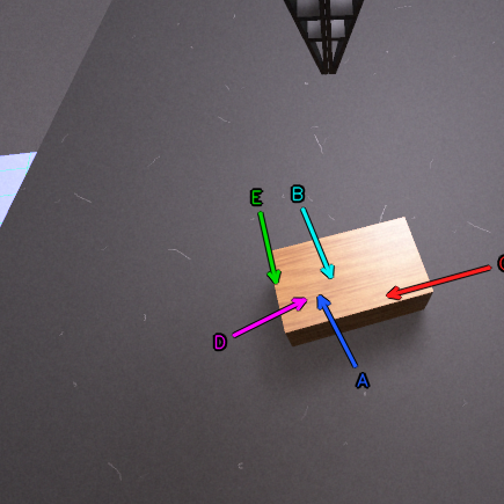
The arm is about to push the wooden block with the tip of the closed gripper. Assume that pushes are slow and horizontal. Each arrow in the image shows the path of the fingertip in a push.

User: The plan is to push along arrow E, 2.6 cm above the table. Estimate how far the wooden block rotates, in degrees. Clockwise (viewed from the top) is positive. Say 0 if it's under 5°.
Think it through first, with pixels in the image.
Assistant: The push goes from [260, 213] to [275, 281].
In the image, it goes mostly down.
The center of mass is at [348, 281].
The push's line passes left of the center of mass.
Pushing down, left of the center of mass, turns it counterclockwise.
Answer: -18
